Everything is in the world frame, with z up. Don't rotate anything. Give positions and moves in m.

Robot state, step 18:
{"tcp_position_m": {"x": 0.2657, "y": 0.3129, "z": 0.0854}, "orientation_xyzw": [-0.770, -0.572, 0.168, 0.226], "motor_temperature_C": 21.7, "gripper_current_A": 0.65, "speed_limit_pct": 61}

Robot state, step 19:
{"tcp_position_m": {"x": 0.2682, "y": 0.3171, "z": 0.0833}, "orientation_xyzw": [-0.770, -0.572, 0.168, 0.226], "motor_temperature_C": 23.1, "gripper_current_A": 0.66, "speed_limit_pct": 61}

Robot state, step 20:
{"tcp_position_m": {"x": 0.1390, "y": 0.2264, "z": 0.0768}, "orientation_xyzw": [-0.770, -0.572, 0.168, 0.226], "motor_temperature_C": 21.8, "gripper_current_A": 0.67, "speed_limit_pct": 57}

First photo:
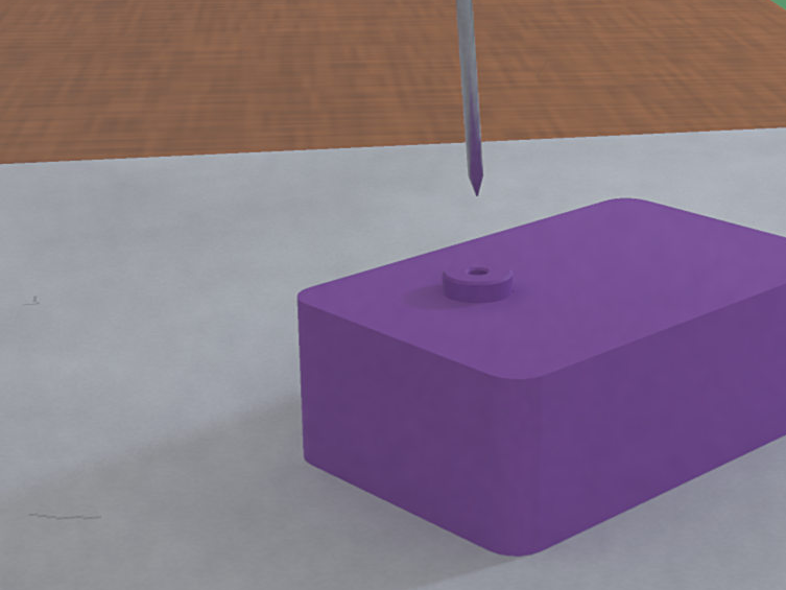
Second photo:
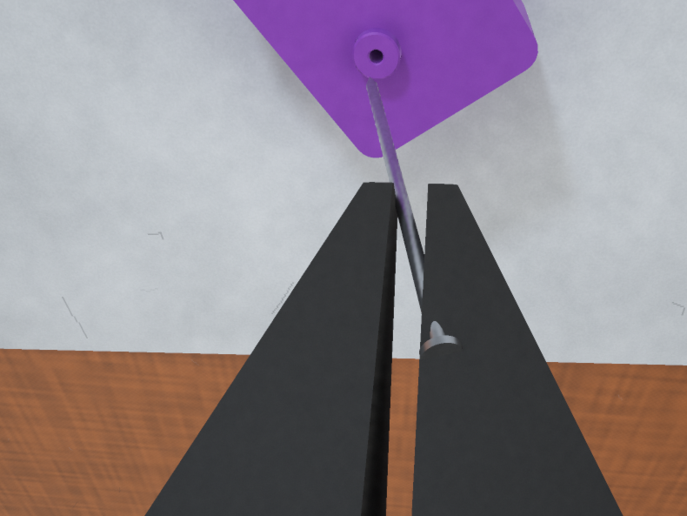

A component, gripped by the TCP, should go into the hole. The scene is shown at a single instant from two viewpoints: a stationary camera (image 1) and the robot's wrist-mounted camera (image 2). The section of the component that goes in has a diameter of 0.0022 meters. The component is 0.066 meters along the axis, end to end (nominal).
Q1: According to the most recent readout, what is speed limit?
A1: 57%

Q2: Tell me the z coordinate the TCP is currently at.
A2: 0.0768

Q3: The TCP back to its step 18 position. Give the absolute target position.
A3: {"x": 0.2657, "y": 0.3129, "z": 0.0854}
